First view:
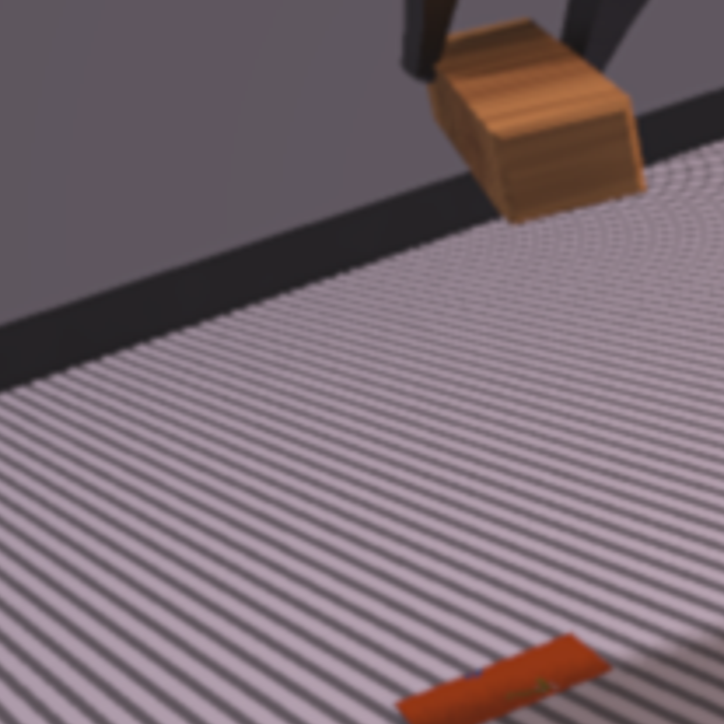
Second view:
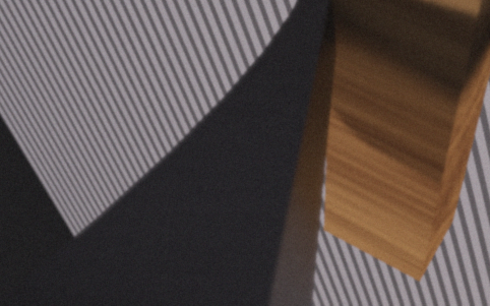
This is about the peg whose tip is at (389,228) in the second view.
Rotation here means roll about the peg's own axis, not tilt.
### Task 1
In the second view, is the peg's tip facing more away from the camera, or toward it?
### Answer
Away
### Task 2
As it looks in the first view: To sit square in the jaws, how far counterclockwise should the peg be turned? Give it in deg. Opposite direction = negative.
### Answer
-27
